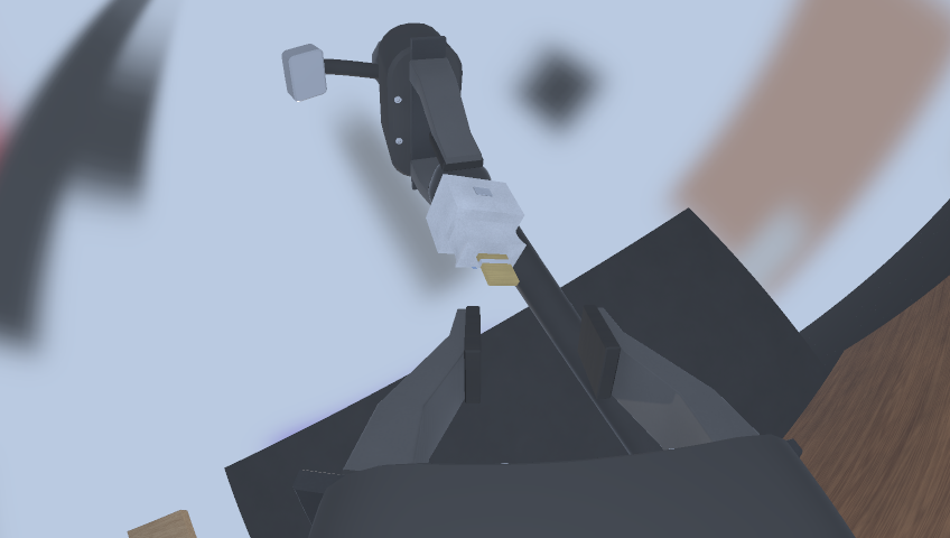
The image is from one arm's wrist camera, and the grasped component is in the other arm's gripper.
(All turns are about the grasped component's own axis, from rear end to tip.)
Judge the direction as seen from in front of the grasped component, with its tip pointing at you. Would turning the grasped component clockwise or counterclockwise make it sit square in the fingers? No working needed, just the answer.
Counterclockwise
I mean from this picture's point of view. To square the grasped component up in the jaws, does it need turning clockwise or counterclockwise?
Counterclockwise
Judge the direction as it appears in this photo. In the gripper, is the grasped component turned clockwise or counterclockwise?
Clockwise
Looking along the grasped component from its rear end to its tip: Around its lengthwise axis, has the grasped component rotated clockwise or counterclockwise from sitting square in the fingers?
Counterclockwise
